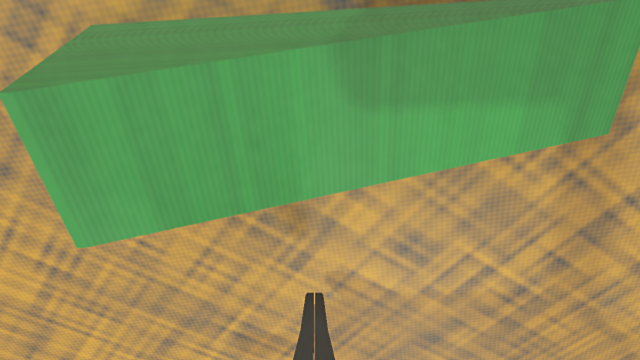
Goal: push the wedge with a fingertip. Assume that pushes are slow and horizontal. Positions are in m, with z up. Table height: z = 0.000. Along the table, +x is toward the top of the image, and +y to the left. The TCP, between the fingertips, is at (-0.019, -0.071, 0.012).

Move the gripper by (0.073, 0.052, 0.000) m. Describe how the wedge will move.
It slides, and turns clockwise by about 30° (seen from above).
